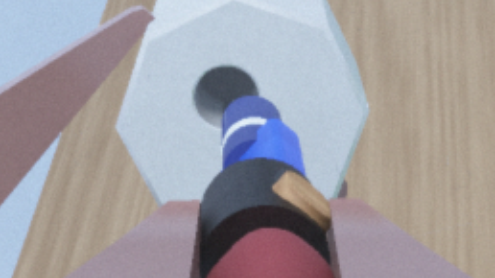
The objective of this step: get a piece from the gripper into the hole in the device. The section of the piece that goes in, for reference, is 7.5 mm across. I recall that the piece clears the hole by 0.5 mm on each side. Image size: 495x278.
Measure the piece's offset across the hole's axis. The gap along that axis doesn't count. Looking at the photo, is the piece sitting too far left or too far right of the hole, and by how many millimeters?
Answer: Too far right, 3.4 mm
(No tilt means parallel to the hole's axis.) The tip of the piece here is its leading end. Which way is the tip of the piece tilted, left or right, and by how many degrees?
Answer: Left, 2 degrees
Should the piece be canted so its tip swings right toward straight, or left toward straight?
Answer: Right
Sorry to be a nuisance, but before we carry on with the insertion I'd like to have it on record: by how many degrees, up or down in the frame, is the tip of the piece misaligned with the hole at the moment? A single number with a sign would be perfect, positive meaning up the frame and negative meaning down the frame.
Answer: +2°
